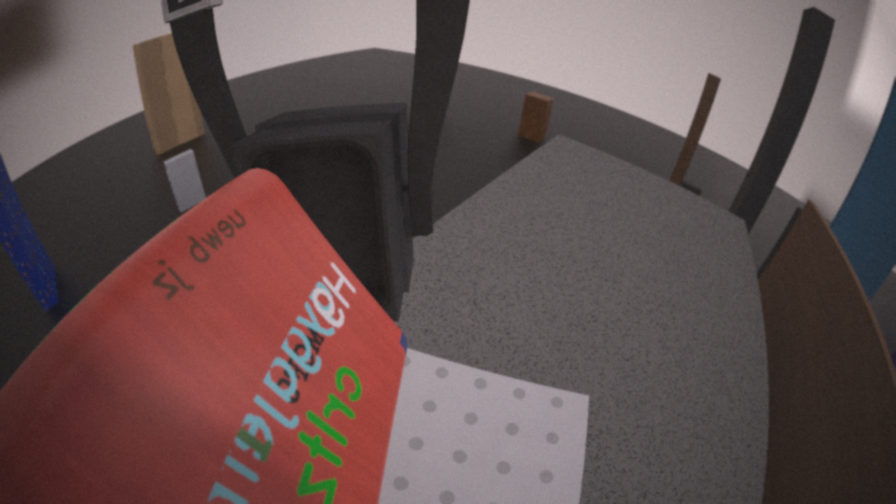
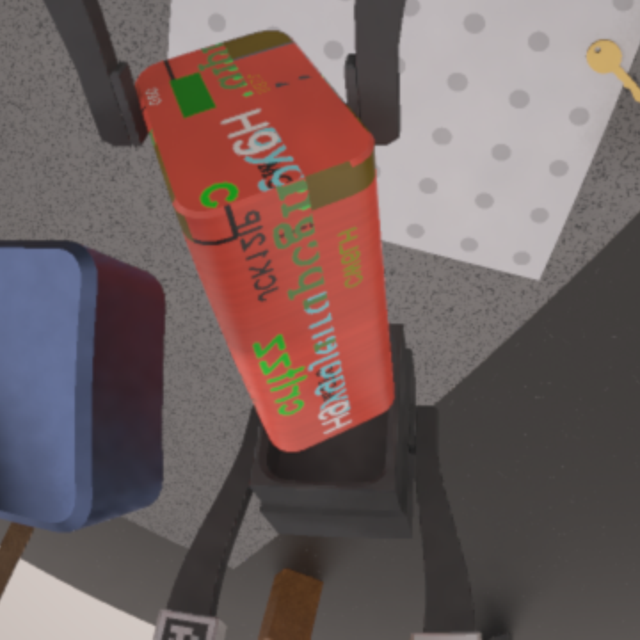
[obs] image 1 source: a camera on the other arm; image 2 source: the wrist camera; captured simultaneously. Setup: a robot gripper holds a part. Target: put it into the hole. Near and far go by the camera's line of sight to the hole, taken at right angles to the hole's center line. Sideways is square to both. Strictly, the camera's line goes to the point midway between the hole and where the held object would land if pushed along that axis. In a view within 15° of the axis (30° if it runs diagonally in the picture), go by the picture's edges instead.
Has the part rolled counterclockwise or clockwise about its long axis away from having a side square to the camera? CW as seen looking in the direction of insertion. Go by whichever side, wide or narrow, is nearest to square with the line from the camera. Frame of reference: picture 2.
counterclockwise
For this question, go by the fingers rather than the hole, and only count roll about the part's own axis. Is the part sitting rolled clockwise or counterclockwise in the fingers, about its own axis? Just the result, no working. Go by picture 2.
counterclockwise
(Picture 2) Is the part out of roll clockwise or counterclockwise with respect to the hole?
counterclockwise
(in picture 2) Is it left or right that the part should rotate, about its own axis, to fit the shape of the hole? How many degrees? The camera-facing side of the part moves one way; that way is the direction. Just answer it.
30.6° left
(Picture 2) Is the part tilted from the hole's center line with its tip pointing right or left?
left
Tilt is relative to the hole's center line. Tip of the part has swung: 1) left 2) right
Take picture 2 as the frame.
1
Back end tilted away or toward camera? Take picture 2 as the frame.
toward
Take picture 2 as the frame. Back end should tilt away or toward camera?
away
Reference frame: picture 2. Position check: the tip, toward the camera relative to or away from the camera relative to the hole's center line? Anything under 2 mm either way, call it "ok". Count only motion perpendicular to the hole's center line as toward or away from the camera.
ok
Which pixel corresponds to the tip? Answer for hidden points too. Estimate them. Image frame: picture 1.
(290, 294)
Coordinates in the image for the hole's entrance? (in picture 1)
(316, 240)
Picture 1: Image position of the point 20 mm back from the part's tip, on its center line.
(246, 365)
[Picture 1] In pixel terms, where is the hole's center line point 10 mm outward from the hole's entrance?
(304, 261)
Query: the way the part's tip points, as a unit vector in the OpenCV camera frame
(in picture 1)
[0.05, -0.51, 0.86]
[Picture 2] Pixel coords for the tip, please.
(302, 357)
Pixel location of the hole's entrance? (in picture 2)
(330, 400)
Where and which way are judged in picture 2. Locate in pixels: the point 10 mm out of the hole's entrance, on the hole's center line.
(323, 382)
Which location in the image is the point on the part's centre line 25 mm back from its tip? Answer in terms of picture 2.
(285, 297)
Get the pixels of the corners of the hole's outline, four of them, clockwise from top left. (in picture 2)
(286, 330), (392, 330), (383, 480), (261, 476)
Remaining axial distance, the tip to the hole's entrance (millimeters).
25.4 mm
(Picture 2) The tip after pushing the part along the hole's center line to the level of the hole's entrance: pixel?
(320, 405)
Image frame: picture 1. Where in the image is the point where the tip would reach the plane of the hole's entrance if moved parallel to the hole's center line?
(324, 234)
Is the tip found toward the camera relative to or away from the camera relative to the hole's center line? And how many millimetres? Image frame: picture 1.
3.0 mm toward
